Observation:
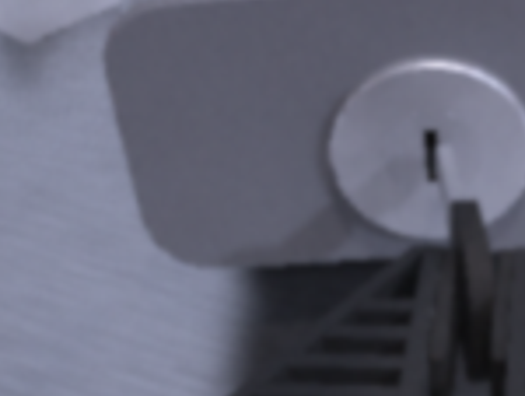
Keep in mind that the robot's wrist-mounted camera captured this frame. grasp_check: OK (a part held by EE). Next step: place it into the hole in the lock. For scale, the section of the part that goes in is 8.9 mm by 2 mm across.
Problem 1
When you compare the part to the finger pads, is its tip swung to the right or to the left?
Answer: Left
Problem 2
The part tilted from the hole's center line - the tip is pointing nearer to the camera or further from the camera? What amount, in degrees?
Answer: 1 deg further
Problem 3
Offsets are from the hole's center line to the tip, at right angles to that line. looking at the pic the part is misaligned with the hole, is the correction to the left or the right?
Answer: to the left
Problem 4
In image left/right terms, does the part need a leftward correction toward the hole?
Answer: Yes
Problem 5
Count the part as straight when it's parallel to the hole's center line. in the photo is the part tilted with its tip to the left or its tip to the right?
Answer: left
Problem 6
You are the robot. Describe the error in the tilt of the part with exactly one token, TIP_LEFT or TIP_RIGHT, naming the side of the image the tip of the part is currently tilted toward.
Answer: TIP_LEFT
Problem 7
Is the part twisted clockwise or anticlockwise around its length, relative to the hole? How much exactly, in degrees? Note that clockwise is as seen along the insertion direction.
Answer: 2 deg clockwise
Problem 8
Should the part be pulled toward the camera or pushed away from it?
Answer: pushed
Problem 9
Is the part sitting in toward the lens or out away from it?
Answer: in
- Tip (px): (442, 161)
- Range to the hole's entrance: 16.5 cm
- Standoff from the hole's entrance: 3.3 mm
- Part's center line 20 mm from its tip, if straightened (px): (441, 239)
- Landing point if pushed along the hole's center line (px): (442, 150)
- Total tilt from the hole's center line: 7 deg
